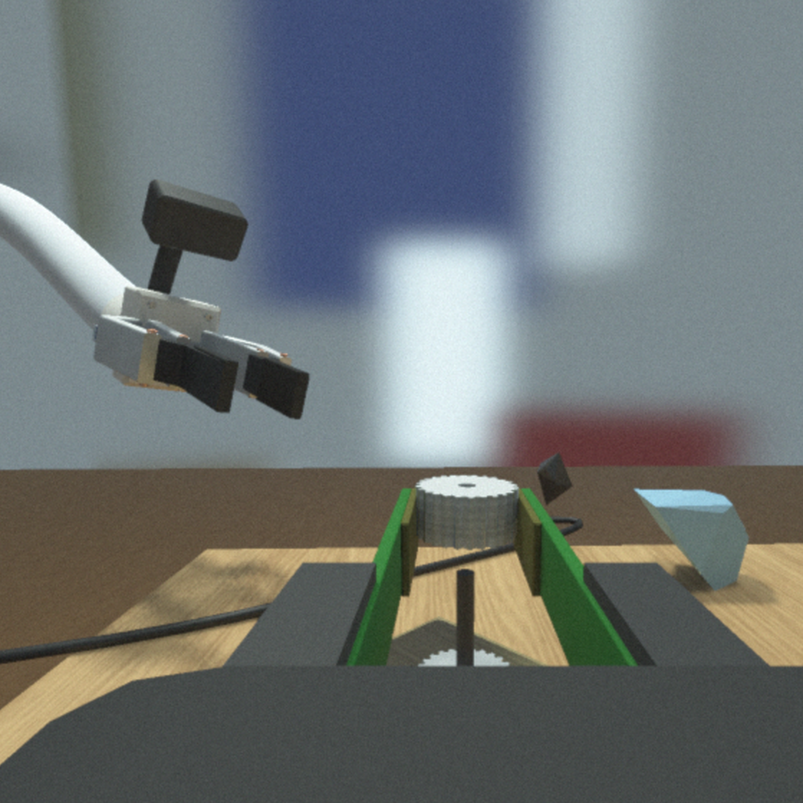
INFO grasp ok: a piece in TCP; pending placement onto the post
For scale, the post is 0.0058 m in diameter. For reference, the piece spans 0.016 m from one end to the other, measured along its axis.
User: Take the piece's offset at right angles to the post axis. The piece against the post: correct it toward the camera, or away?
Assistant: toward the camera

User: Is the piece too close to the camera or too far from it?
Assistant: Too far
